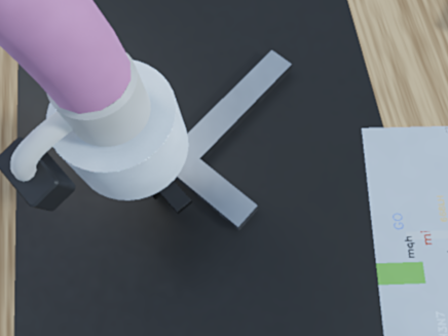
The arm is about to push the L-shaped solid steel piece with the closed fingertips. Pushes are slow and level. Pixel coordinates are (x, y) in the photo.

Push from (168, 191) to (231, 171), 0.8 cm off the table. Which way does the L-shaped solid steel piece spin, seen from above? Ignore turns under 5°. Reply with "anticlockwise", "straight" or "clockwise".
anticlockwise
